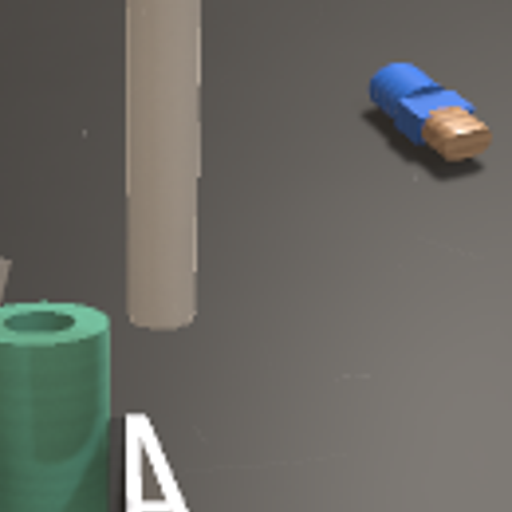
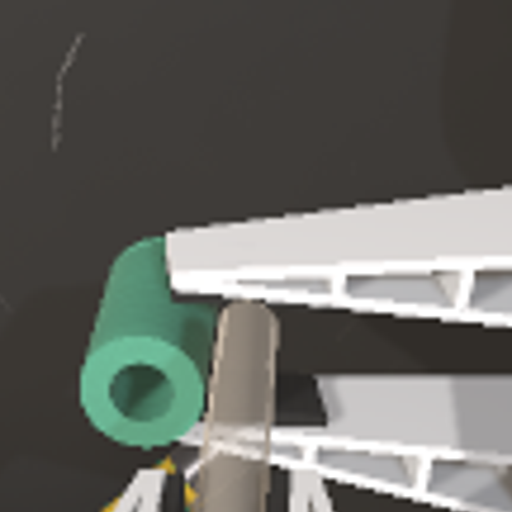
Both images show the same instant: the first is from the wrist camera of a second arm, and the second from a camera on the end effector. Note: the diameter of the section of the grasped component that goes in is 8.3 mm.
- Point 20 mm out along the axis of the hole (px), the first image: [33, 171]
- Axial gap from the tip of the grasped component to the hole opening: 4.9 mm
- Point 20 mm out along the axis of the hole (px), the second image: [127, 461]
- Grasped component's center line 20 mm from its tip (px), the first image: [162, 151]
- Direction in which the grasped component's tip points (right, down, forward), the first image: [0.01, 0.90, 0.44]
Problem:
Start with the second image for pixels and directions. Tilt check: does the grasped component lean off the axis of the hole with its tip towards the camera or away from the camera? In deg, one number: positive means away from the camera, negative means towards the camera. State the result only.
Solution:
0.0
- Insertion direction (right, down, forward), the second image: [0.02, -0.60, 0.80]
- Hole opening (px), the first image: [39, 322]
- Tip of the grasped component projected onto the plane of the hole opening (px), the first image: [160, 357]
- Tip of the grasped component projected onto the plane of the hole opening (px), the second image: [250, 308]
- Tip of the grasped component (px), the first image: [161, 319]
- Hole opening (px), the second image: [141, 392]
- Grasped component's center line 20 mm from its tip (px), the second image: [242, 390]
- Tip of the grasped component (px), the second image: [248, 323]
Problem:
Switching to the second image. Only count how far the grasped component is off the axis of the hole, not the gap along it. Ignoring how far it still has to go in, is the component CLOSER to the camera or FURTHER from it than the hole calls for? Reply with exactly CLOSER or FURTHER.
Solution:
CLOSER
